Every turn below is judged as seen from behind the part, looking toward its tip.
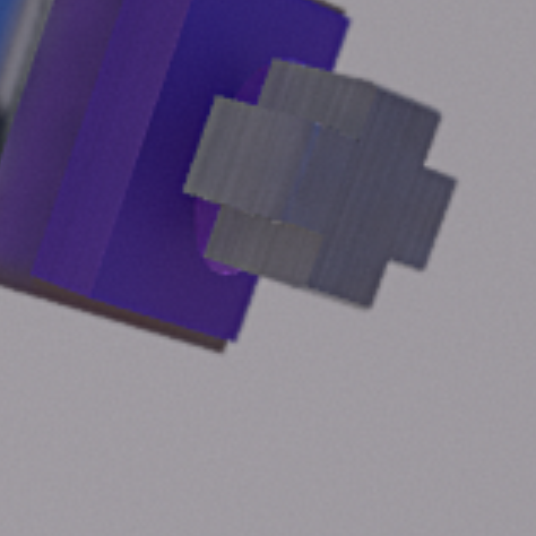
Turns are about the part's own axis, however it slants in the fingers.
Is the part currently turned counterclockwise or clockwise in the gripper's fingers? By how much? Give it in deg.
28° counterclockwise

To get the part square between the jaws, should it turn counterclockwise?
No

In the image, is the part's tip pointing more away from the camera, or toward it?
Toward
